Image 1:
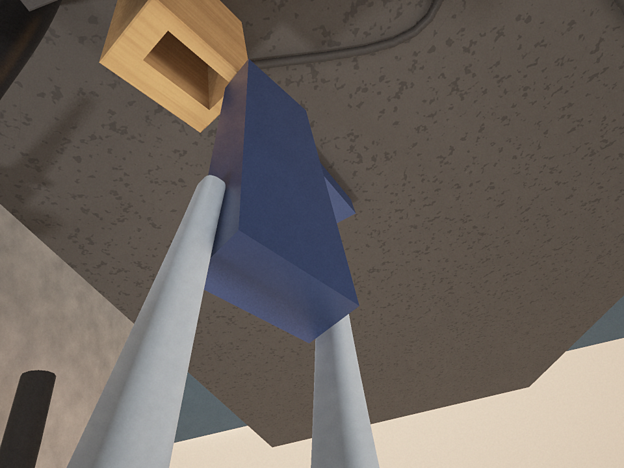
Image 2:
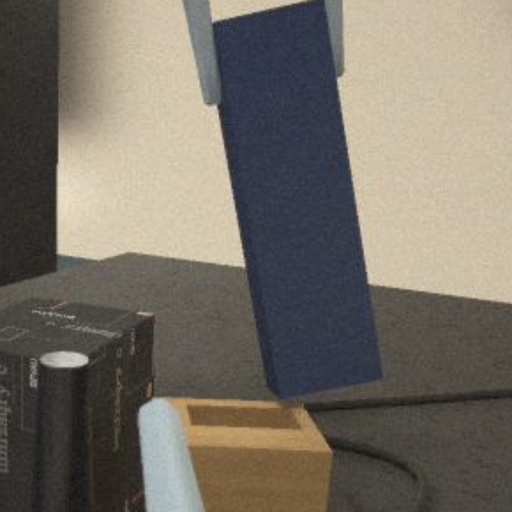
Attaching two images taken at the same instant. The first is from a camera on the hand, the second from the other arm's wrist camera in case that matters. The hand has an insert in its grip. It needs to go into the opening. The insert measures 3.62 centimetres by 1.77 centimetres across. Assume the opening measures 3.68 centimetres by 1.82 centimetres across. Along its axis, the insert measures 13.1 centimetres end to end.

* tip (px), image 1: (266,99)
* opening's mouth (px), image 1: (190,73)
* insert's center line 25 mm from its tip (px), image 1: (267,118)
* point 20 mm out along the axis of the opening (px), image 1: (190,97)
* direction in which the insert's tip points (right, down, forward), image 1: [-0.11, -0.61, 0.79]
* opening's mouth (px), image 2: (242,416)
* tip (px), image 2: (323,383)
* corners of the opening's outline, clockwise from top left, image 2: (186,404), (290,408), (303,429), (191,425)
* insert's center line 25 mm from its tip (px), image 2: (311,316)
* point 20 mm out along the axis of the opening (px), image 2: (246,362)
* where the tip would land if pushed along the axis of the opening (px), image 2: (321,400)
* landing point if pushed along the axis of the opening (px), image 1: (265,91)
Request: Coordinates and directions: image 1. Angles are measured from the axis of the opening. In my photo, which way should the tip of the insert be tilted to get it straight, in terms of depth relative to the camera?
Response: Toward the camera
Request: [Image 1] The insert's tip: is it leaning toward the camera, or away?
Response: away
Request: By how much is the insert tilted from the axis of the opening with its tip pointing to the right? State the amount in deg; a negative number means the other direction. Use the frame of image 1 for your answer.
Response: 4.8
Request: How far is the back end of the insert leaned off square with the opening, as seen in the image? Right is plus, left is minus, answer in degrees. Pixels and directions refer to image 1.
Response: -4.8°
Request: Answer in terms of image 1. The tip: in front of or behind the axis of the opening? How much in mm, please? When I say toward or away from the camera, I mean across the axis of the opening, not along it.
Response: 10.6 mm behind
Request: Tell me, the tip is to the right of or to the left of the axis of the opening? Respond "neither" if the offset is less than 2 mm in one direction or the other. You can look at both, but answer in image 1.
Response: right
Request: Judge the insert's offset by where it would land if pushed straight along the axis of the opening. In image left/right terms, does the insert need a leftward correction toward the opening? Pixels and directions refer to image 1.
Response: Yes
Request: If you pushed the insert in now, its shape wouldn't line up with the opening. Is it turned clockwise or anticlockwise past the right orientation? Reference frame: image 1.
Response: It's turned anticlockwise past it.
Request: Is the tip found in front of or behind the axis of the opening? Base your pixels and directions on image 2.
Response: behind
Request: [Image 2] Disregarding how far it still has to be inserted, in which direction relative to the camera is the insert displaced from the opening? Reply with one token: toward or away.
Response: away
